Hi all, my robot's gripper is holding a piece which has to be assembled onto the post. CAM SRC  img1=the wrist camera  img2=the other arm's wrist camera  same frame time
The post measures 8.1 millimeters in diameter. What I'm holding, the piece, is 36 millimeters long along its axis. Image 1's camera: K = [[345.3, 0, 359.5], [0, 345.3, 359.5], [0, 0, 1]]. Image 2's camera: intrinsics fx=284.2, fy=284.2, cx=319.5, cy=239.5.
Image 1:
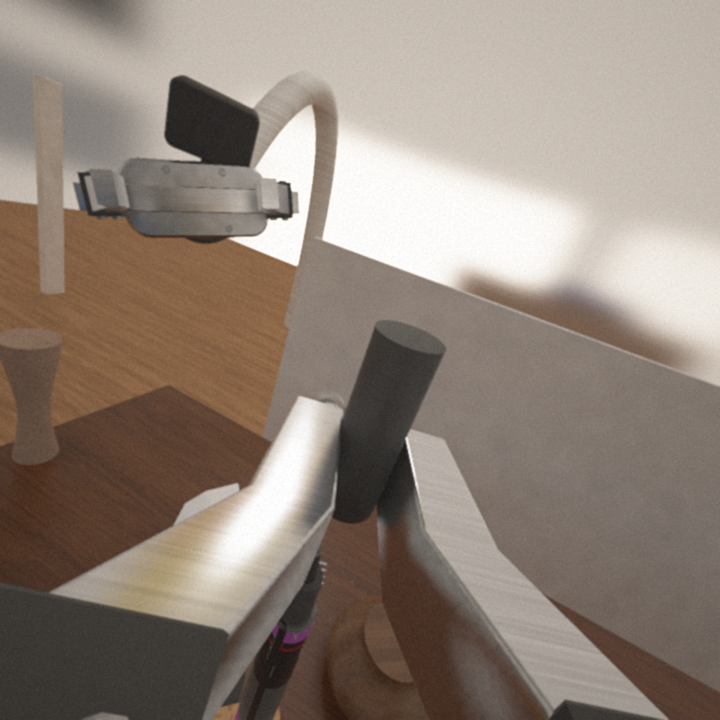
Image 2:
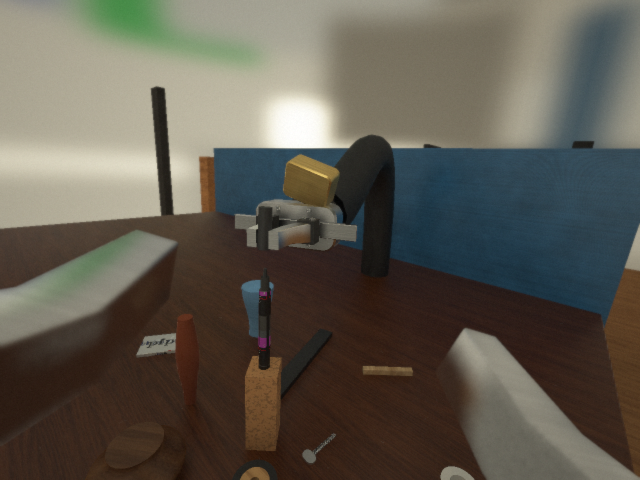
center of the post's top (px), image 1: [316, 551]
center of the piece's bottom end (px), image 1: [345, 499]
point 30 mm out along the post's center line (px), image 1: [357, 440]
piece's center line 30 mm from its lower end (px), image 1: [398, 366]
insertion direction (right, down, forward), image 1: [-0.30, 0.88, 0.36]
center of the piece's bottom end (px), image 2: [264, 249]
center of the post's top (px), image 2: [265, 268]
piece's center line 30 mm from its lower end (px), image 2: [265, 213]
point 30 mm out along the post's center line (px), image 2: [265, 234]
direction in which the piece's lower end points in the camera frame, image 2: [-0.07, 0.97, 0.21]
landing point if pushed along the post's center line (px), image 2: [264, 267]
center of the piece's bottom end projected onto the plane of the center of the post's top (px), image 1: [323, 557]
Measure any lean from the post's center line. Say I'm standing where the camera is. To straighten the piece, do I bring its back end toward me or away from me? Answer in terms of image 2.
Toward
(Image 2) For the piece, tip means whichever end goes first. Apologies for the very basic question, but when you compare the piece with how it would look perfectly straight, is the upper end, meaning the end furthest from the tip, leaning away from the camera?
Yes
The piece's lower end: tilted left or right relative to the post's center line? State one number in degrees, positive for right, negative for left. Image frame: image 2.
-1
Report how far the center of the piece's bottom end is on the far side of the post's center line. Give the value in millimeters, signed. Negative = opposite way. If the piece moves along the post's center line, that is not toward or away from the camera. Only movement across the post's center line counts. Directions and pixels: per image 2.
1.7
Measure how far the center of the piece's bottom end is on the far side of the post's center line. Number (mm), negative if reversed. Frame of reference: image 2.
1.7
